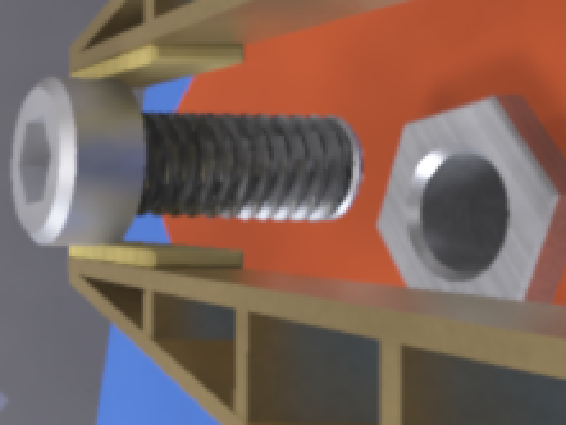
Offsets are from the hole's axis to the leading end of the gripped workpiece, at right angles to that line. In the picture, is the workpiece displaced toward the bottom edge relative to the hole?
No
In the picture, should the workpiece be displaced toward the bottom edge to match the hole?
Yes
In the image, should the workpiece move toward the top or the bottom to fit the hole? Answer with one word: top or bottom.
bottom
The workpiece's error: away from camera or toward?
Toward the camera.
